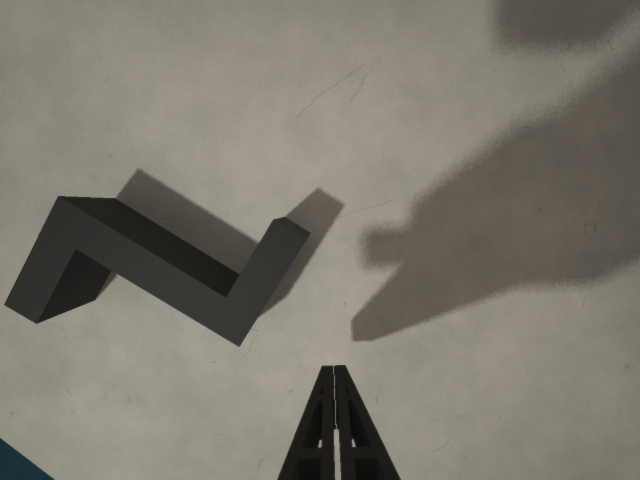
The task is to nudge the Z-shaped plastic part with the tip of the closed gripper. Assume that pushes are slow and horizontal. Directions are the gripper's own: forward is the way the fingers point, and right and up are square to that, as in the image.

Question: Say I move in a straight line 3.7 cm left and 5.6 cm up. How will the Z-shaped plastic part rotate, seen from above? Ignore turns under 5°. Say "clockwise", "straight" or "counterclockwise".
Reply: counterclockwise
